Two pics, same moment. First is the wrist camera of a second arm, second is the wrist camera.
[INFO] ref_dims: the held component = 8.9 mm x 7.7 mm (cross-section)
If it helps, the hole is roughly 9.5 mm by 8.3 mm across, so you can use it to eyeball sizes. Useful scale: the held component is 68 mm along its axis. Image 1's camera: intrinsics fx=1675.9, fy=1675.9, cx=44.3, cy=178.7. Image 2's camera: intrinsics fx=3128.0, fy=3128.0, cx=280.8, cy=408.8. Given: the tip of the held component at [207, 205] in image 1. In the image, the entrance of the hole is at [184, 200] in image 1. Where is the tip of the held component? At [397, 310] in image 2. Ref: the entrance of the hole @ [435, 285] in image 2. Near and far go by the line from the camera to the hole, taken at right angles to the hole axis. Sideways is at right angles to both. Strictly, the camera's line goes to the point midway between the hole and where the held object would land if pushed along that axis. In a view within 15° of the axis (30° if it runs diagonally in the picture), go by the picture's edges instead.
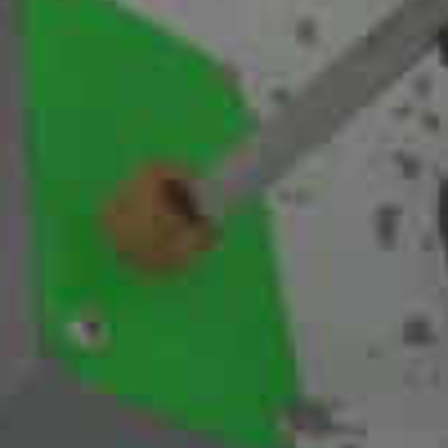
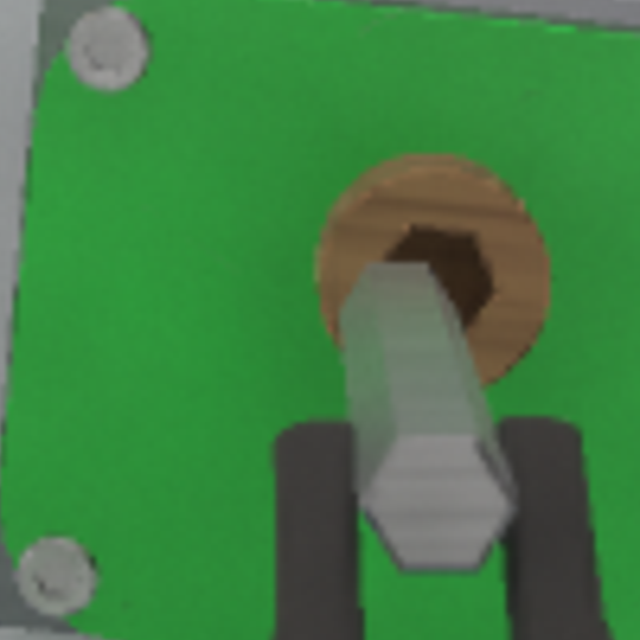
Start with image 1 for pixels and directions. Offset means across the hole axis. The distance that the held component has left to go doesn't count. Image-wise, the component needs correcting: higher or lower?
Higher
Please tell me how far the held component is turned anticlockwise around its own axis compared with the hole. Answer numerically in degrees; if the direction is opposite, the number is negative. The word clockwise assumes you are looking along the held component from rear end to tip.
7
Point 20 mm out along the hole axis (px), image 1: [264, 131]
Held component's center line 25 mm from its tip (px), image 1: [310, 117]
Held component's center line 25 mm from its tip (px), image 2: [409, 369]
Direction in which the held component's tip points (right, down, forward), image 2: [0.00, -0.19, 0.98]
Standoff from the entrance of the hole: 4 mm
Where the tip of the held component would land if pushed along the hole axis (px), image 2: [395, 303]
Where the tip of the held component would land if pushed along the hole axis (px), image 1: [193, 217]
